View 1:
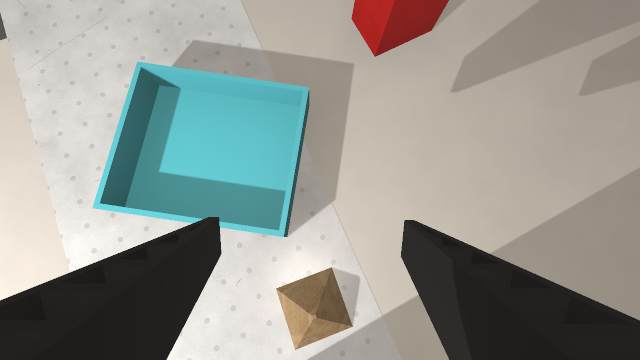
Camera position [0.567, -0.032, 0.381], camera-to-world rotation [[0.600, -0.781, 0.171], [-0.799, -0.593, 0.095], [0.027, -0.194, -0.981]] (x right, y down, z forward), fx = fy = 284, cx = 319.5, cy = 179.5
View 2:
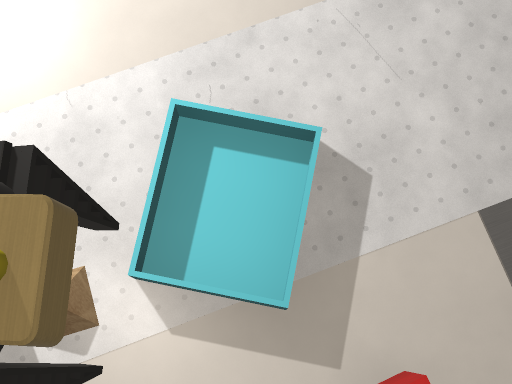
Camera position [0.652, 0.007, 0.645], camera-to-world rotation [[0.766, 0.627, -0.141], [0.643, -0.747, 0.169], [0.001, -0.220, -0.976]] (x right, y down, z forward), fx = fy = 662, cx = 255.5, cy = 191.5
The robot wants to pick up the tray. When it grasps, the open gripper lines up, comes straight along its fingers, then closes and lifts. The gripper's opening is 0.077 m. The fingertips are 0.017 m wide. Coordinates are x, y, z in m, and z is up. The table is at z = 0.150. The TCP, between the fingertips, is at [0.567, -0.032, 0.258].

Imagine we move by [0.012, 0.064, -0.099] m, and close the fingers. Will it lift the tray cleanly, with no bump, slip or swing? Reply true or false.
true

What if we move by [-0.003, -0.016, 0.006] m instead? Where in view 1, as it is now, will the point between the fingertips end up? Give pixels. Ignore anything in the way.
[339, 267]

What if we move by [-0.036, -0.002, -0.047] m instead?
[276, 292]
